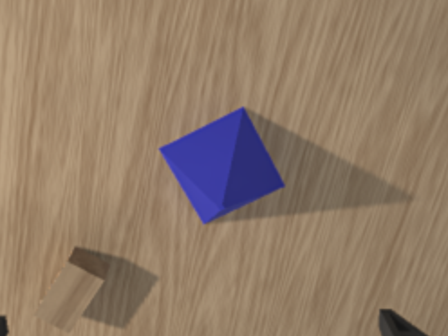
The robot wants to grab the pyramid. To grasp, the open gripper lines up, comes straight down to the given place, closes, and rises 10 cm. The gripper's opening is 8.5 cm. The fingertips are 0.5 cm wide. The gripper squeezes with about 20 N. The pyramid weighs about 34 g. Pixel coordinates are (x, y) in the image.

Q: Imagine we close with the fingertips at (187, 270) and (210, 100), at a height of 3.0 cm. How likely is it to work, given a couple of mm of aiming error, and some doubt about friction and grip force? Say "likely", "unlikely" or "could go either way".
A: unlikely
